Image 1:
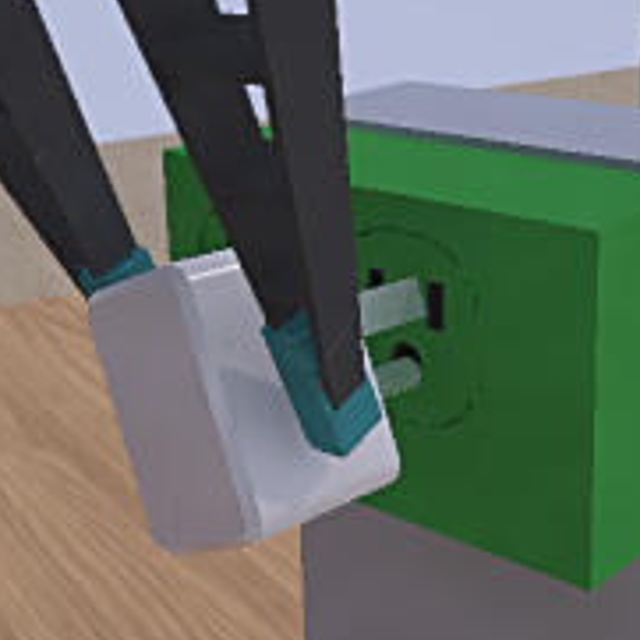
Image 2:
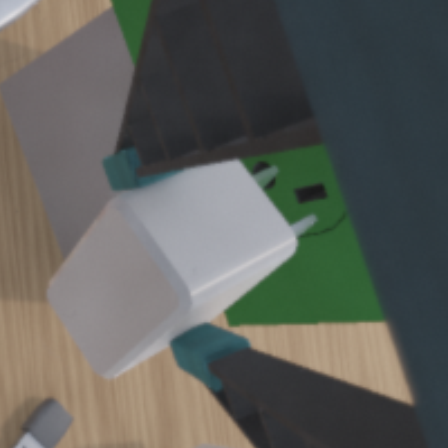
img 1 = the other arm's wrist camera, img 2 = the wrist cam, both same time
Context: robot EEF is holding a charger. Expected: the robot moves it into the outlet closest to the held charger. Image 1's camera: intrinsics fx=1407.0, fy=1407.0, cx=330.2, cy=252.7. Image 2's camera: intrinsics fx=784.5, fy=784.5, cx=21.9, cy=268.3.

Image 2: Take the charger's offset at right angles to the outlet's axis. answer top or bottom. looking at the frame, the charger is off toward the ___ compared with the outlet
bottom
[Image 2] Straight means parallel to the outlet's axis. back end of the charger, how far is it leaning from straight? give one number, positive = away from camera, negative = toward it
-3°
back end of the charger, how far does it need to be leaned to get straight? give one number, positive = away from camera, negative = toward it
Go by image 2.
+3°
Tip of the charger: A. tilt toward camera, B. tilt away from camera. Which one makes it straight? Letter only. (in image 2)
A
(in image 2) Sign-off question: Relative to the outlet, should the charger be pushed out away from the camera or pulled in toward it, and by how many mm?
Out away from the camera, 1.8 mm
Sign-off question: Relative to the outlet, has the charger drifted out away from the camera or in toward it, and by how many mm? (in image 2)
In toward the camera, 1.8 mm
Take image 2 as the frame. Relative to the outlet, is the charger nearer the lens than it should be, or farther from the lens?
Nearer
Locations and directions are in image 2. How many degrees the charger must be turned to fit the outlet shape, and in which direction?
24° clockwise
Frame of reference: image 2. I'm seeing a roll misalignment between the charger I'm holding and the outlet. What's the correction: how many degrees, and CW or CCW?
24° CW
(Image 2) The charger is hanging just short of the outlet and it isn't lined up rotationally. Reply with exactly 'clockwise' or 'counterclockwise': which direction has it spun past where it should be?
counterclockwise
